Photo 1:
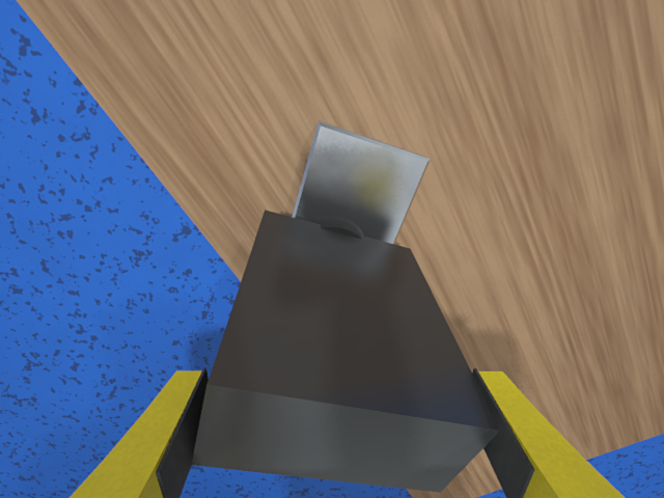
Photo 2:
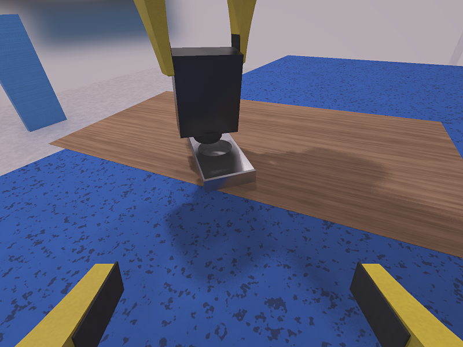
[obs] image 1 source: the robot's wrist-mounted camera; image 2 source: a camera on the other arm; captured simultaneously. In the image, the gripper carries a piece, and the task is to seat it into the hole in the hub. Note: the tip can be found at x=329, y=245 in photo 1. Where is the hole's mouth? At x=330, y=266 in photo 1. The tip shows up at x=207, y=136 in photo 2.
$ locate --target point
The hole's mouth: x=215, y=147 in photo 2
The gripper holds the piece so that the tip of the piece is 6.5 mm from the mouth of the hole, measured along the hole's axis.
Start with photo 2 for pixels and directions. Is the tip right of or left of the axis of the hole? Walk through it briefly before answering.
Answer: Tip at x=207, y=136, hole at x=215, y=147
Gap along the axis ≈ 6.5 mm
Pushed straight in, it lands at x=207, y=142
Its miss has a component of 6.6 px left
Scale that way ≈ 0.98 px/mm
Offset = 6.6 / 0.98 = 6.7 mm
So: Left

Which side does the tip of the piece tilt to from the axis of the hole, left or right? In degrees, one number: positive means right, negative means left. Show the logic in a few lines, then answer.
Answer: Tip at x=207, y=136
50 mm back along its center line: x=206, y=88
If it were straight, that would be at x=202, y=86
The difference has a component of 4.3 px right
At about 1.12 px/mm, that's 4.3 / 1.12 = 3.8 mm
Its rear end leans asin(3.8 / 50) = 4° that way, so its tip points left
So: -4

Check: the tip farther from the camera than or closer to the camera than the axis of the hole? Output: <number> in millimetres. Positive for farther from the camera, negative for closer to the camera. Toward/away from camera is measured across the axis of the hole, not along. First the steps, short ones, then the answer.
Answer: Photo 2: tip at x=207, y=136, hole at x=215, y=147
Photo 1: tip at x=329, y=245, hole at x=330, y=266
Let g be the gap along the axis, d the offset away from photo 2's camera, and s the offset to the right in photo 2
s ≈ -6.7 mm
In photo 2 it looks 11.0 mm out along the axis: 0.88 g + 0.48 d + 0.01 s = 11.0
In photo 1 it looks -8.6 mm out along the axis: 0.45 g - 0.77 d + 0.45 s = -8.6
Solving: g = 6.5 mm, d = 11.1 mm
So: 11.1

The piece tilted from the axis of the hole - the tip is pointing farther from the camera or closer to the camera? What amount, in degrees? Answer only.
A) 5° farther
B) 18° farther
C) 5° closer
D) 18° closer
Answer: A
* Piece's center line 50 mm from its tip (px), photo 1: x=336, y=335
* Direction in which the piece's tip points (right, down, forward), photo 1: [-0.04, -0.51, 0.86]
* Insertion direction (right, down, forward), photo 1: [-0.02, -0.40, 0.92]
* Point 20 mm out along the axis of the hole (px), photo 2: x=213, y=128
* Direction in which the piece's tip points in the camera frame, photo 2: [-0.05, 0.76, 0.65]
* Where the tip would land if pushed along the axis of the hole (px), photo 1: x=329, y=239
